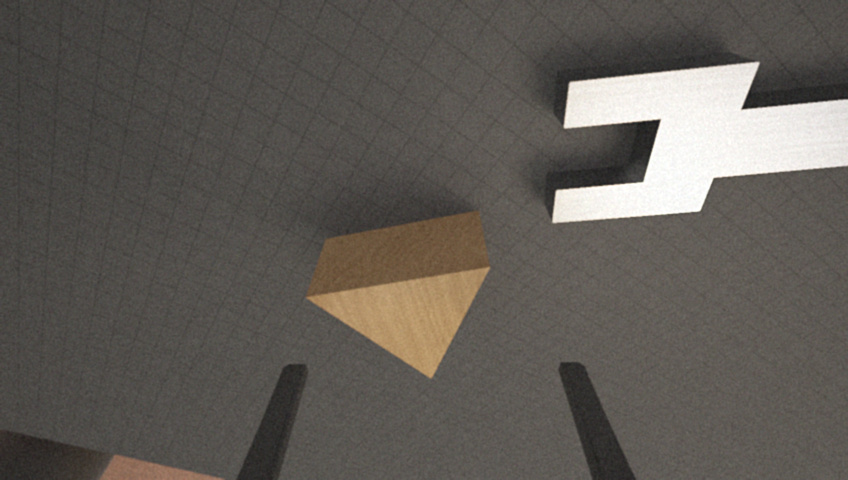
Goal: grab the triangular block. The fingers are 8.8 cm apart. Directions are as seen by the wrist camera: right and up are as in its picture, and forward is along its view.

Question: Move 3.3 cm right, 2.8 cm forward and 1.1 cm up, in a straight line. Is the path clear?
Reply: No

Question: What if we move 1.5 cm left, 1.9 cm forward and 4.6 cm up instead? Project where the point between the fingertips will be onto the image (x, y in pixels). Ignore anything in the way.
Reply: [393, 235]

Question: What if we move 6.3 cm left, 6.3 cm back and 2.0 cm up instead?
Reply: [100, 373]

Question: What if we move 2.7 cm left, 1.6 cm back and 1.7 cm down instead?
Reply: [346, 439]
